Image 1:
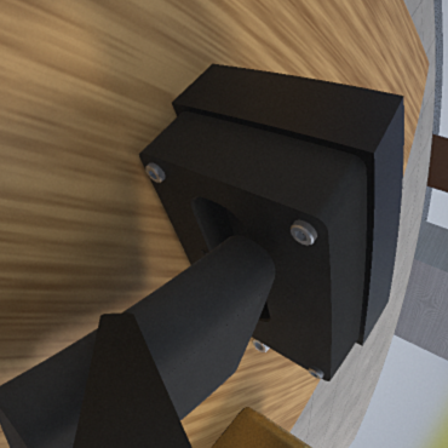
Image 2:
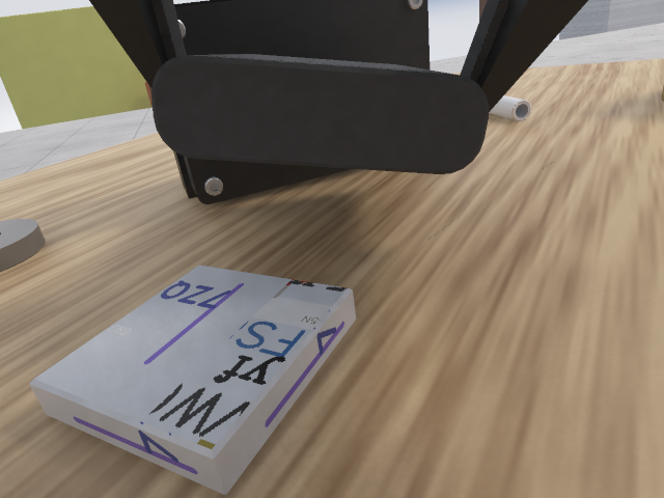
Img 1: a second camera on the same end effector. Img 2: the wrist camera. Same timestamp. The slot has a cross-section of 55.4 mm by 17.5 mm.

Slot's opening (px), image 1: x=235, y=268
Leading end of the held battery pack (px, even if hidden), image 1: x=233, y=312
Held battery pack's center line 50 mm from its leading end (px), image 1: x=89, y=424
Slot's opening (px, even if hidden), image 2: x=299, y=109
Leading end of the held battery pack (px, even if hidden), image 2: x=323, y=88
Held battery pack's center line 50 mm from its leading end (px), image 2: x=322, y=106
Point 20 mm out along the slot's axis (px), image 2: x=323, y=116
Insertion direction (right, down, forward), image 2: [-0.38, -0.36, 0.85]
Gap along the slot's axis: 9.9 mm
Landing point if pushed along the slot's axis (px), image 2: x=311, y=86
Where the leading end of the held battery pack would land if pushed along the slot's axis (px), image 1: x=254, y=286
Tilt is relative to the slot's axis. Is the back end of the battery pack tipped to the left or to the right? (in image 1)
left
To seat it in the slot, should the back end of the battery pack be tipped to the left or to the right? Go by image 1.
right
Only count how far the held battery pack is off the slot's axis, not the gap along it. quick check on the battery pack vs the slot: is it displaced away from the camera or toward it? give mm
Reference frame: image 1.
away from the camera, 1.4 mm
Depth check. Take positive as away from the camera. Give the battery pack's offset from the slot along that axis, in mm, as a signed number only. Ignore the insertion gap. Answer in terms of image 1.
+1.4
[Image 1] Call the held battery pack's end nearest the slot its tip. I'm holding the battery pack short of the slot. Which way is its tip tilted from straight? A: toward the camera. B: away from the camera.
B
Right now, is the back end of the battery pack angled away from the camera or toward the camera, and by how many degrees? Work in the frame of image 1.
Toward the camera, 20 degrees
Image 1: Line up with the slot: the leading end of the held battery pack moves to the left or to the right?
Left
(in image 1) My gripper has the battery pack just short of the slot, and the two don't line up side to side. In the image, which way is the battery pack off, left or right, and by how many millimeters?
Right, 7.8 mm
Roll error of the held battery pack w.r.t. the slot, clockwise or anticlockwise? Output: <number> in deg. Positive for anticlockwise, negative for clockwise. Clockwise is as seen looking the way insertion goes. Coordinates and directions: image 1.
-12
